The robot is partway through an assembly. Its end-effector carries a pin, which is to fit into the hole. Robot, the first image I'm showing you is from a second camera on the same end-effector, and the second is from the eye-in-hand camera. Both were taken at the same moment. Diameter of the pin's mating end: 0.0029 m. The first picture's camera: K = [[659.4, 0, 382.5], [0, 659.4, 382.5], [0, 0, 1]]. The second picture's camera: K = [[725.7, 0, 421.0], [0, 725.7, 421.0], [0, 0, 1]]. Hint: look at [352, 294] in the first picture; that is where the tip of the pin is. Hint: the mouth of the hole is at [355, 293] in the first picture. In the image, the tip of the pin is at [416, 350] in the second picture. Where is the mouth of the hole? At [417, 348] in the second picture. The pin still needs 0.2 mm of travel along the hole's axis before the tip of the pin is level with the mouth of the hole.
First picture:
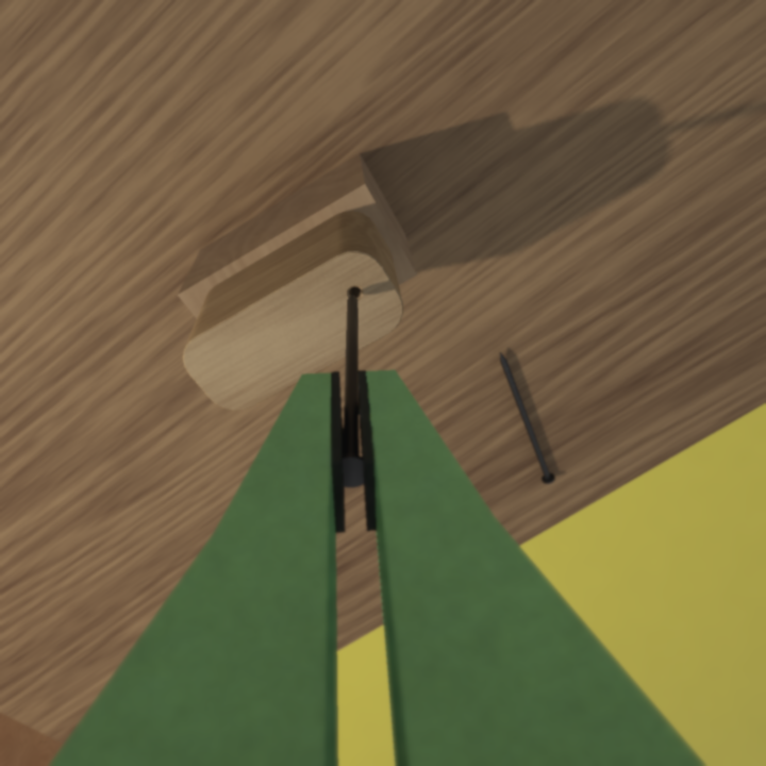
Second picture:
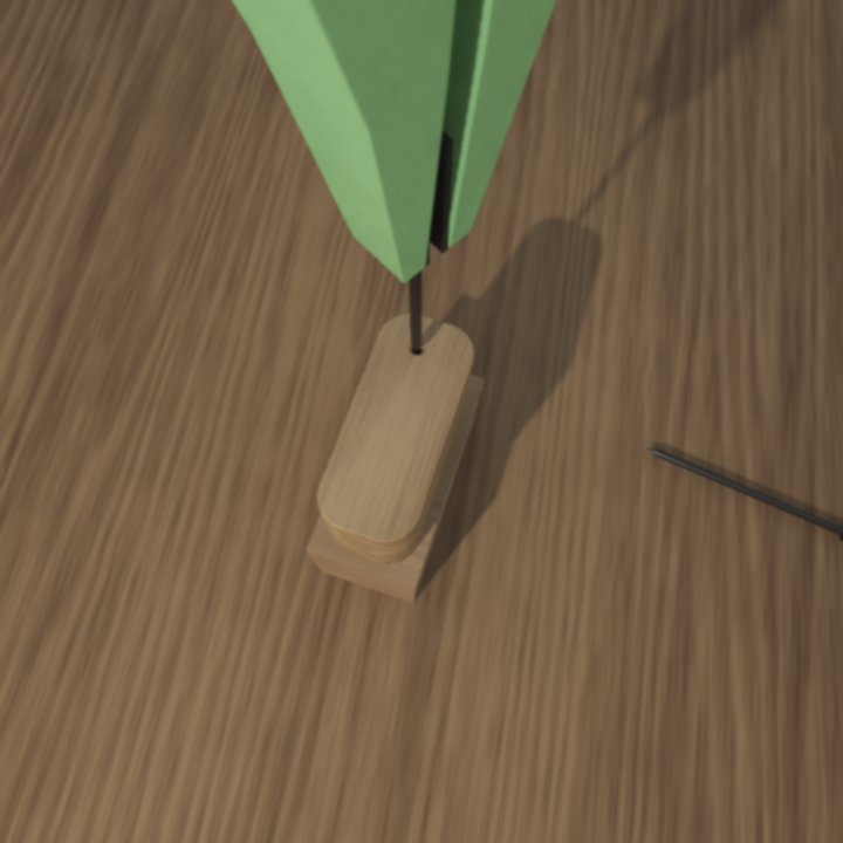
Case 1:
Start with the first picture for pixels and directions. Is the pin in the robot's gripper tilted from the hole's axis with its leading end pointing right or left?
right

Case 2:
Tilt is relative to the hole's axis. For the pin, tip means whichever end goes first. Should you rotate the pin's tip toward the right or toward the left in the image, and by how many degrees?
Toward the left, 2°
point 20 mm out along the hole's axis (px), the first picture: [357, 327]
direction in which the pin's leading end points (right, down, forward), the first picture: [-0.04, -0.51, 0.86]
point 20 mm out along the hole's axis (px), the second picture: [418, 311]
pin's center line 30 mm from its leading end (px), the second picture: [415, 294]
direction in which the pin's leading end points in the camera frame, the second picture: [0.00, 0.32, 0.95]
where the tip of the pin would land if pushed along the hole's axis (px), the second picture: [416, 350]
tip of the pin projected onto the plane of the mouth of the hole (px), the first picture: [352, 294]

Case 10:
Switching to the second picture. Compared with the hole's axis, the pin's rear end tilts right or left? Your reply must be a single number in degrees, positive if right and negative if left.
-1

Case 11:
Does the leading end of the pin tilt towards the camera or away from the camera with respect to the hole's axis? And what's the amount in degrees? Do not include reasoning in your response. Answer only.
away, 1°

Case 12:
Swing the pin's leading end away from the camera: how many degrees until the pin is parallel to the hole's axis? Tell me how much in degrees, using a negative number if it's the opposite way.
-1
